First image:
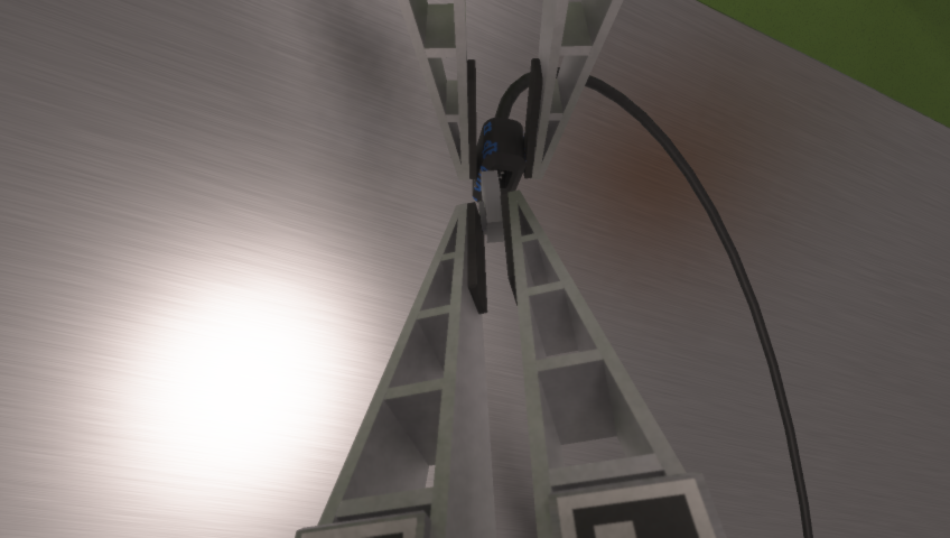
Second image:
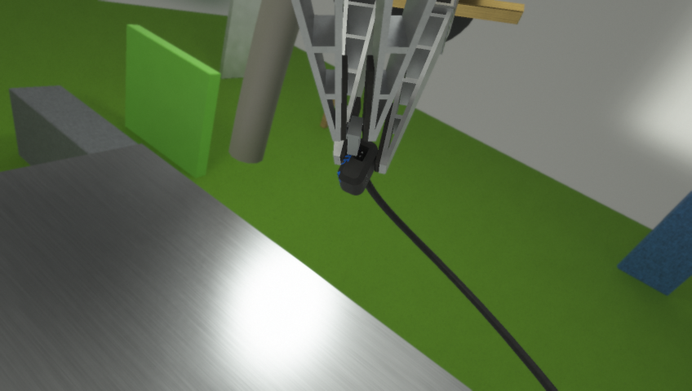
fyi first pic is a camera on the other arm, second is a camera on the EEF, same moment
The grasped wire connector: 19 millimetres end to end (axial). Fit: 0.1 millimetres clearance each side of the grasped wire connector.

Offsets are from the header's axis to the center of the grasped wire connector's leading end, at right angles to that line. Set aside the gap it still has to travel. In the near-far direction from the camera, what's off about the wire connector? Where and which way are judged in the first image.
It's too near the camera.

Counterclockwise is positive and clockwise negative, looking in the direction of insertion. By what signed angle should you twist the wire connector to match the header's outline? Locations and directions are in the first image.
-13°

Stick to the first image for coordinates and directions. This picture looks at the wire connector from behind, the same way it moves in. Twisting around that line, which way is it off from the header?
Counterclockwise.

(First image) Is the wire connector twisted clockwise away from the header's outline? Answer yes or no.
No

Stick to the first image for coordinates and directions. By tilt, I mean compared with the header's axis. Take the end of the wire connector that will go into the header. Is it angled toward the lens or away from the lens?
Away from the lens

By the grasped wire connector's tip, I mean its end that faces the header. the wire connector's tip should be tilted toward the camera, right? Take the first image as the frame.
yes

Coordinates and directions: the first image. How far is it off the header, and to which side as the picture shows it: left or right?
4 mm to the left

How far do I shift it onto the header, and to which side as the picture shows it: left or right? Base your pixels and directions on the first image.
4 mm to the right

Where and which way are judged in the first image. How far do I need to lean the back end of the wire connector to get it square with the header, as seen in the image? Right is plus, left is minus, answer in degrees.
-5°

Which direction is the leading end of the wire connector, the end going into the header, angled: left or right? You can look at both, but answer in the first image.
left

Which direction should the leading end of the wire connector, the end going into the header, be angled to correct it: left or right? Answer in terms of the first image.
right

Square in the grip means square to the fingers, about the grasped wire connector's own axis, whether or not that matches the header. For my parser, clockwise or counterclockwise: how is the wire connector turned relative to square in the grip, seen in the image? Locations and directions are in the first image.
clockwise
